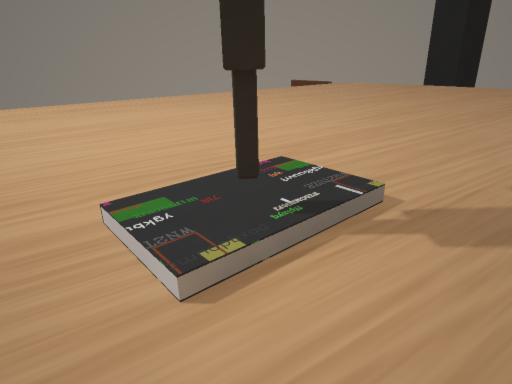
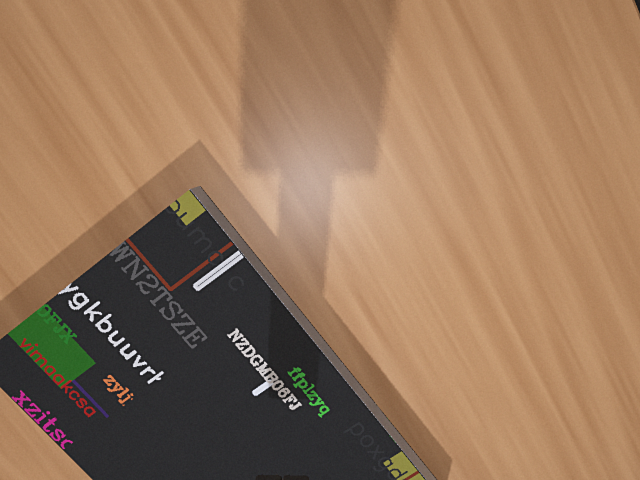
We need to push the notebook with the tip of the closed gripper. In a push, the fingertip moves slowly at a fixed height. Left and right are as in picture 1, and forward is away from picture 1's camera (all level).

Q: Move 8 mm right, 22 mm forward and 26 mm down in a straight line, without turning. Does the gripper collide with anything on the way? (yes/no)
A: yes
